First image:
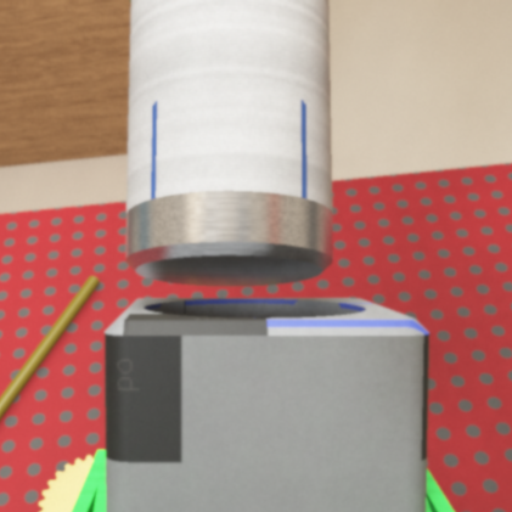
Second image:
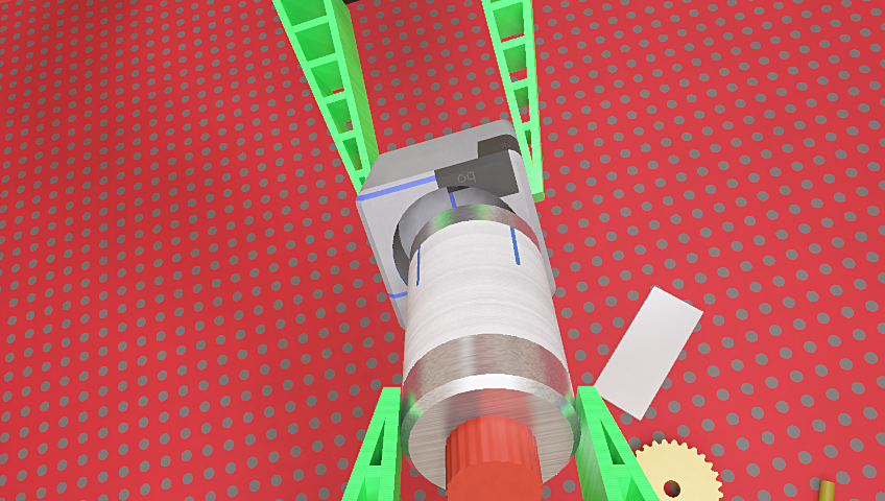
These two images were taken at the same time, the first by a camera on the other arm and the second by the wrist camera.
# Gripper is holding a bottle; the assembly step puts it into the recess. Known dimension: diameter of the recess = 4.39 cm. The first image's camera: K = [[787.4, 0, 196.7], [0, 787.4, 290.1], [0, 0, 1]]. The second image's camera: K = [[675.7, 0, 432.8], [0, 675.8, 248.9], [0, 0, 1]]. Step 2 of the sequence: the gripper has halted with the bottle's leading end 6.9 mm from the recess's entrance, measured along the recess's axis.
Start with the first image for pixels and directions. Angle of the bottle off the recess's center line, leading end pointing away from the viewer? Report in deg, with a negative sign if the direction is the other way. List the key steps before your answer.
If it were straight, the bottle would be seen about 88° from end-on
It's seen about 100° from end-on
Its tail end leans 100 - 88 = 12° away from the viewer, so its leading end points toward the viewer
So: -12
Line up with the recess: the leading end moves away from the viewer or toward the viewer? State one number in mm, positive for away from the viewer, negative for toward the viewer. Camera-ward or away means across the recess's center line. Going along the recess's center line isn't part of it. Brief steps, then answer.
The first image: leading end at (228, 272), recess at (253, 307)
The second image: leading end at (474, 256), recess at (459, 250)
Let g be the gap along the axis, d the offset away from the first image's camera, and s the offset to the right in the first image
s ≈ -5.0 mm
In the first image it looks 6.9 mm out along the axis: 1.0 g + 0.09 d = 6.9
In the second image it looks 1.8 mm out along the axis: 0.39 g + 0.89 d + 0.25 s = 1.8
Solving: g = 6.9 mm, d = 0.4 mm
So: -0.4
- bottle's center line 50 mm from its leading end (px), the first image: (229, 36)
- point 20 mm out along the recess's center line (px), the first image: (254, 206)
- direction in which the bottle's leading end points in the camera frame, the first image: [-0.01, 0.99, -0.15]
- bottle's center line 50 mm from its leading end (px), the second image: (484, 369)
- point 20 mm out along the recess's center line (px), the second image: (458, 276)
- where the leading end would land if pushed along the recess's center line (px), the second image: (474, 248)
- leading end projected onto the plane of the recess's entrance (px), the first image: (228, 306)
